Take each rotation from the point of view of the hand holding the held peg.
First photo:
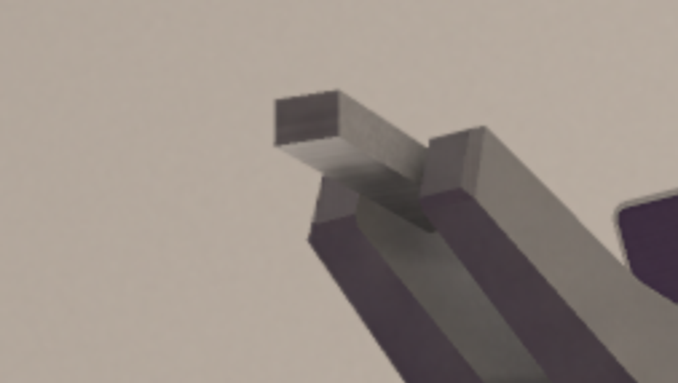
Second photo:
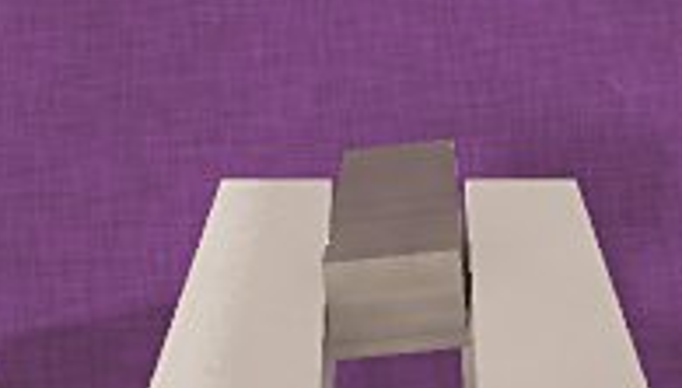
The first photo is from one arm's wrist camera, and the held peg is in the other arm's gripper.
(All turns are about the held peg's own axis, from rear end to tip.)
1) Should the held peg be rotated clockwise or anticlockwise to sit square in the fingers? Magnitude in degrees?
6° clockwise
